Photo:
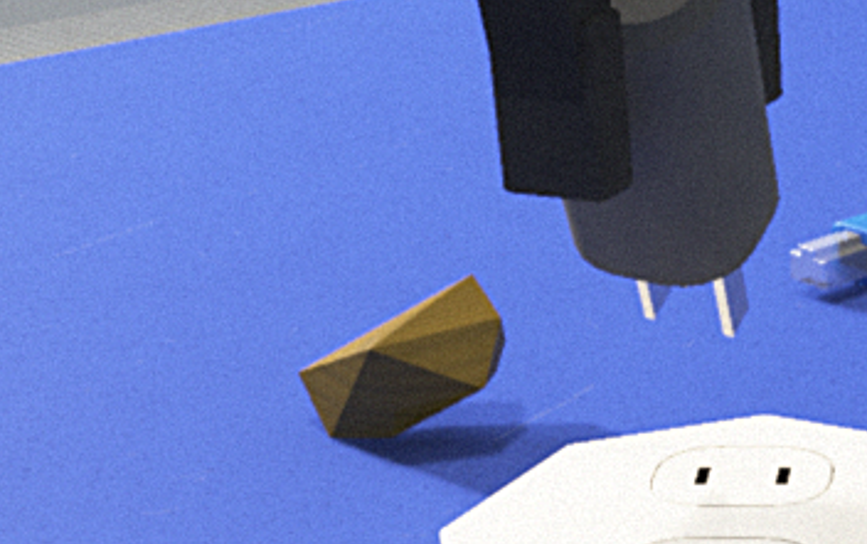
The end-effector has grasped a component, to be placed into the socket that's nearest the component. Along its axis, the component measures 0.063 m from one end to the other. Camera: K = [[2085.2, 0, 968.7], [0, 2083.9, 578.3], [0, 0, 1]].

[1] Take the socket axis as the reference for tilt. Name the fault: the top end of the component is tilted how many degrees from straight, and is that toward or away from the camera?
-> 25 degrees toward the camera

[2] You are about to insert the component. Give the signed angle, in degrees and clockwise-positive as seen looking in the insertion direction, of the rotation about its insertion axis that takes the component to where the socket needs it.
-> -19°

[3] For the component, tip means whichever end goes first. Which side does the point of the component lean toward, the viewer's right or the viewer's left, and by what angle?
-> The viewer's right, 6°

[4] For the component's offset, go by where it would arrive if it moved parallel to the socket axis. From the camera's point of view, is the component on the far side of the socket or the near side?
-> The near side

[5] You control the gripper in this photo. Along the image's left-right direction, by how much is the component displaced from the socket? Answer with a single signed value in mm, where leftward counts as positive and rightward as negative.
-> +5 mm

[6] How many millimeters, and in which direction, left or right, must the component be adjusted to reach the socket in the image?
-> 5 mm, right
